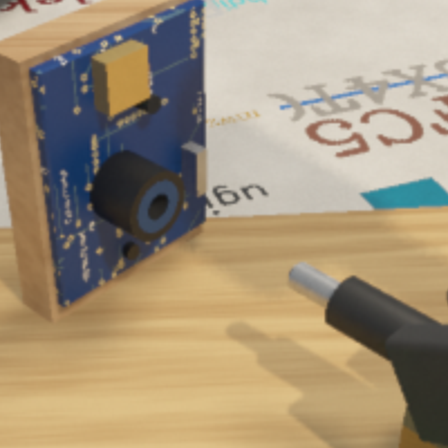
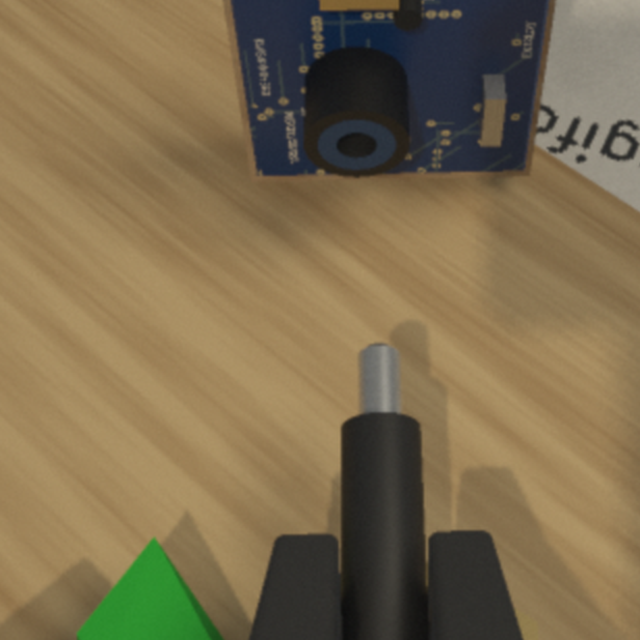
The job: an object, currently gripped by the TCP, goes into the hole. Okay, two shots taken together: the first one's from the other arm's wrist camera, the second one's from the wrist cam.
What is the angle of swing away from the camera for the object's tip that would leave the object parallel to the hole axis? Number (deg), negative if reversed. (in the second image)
2.2
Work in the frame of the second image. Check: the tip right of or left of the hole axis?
Right
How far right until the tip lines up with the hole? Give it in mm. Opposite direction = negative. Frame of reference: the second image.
-3
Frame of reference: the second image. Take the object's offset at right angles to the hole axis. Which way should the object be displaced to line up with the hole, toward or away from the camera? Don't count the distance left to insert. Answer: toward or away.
toward
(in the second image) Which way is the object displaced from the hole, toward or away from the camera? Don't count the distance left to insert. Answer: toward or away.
away
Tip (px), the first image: (294, 273)
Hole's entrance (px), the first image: (158, 206)
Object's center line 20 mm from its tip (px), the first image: (383, 324)
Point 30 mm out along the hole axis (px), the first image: (273, 268)
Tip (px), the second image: (379, 349)
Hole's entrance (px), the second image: (356, 145)
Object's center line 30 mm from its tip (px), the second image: (384, 579)
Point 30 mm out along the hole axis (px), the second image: (358, 326)
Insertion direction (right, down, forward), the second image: [-0.02, -0.83, 0.55]
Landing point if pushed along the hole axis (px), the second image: (374, 150)
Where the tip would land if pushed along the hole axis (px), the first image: (167, 206)
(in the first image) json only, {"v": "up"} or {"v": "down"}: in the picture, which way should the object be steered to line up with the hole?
{"v": "down"}
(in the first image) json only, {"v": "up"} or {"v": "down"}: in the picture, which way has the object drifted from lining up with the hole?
{"v": "up"}
